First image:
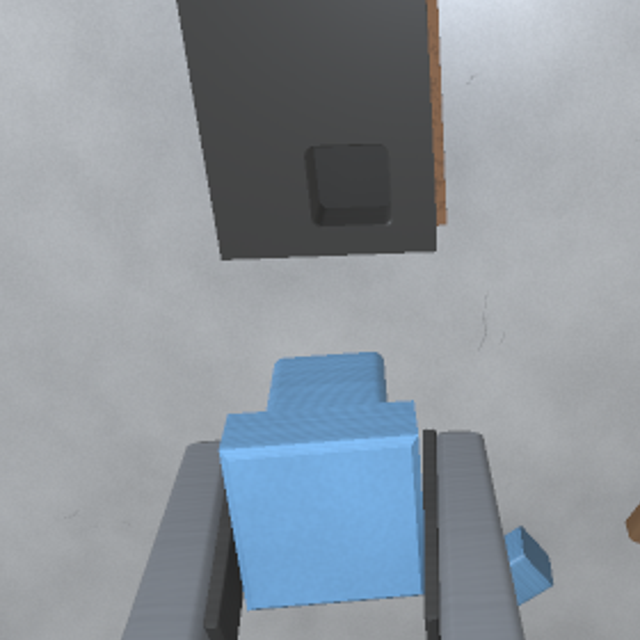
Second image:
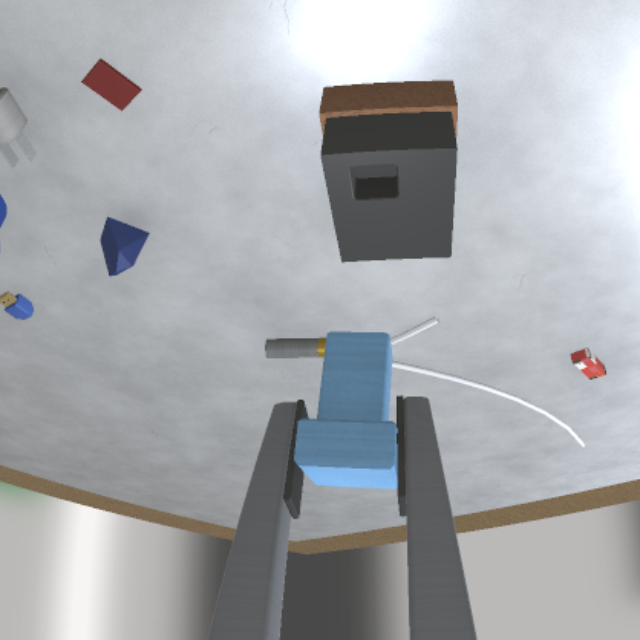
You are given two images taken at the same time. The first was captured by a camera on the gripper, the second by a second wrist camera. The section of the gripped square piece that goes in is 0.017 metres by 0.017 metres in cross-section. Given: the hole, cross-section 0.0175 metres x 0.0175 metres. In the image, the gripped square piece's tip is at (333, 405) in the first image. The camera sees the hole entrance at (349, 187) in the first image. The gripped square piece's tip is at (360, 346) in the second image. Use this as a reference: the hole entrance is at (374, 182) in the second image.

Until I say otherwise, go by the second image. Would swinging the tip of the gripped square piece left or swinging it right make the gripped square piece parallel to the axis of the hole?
Left
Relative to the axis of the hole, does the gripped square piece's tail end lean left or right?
Left
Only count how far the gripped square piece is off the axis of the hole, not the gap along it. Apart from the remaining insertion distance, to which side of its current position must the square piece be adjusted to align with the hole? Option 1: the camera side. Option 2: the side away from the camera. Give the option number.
2
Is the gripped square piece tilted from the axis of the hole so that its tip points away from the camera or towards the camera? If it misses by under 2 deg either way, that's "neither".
Towards
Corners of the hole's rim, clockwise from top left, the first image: (305, 148), (386, 145), (391, 224), (314, 227)
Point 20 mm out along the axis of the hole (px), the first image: (342, 216)
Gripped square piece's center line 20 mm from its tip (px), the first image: (331, 465)
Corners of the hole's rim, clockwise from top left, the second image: (349, 167), (396, 164), (398, 197), (354, 200)
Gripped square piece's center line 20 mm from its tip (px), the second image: (354, 414)
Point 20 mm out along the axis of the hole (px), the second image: (373, 218)
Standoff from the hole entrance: 80.8 mm
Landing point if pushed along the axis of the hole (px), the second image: (366, 162)
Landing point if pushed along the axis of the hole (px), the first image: (364, 232)
